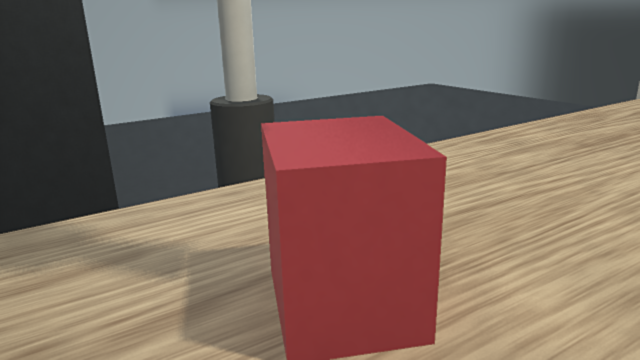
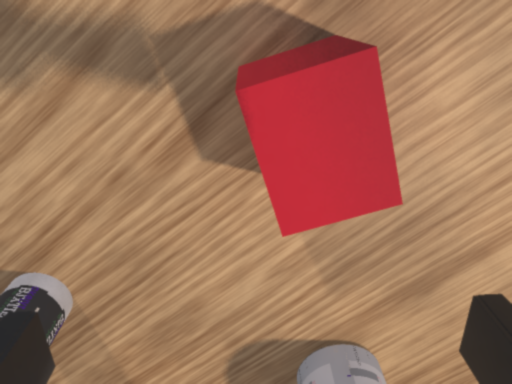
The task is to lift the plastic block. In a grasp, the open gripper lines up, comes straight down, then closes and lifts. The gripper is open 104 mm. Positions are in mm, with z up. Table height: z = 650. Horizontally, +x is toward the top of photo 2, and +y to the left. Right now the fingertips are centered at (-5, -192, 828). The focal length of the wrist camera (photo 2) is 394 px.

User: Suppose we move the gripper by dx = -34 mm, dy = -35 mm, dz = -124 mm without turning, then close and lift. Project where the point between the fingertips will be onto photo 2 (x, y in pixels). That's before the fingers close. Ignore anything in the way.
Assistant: (312, 215)

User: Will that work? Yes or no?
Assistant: No

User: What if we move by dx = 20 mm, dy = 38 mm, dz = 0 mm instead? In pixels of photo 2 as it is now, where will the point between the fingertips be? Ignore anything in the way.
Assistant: (90, 268)

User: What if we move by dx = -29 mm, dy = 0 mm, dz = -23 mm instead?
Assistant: (255, 345)

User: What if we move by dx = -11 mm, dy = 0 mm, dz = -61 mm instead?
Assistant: (253, 240)
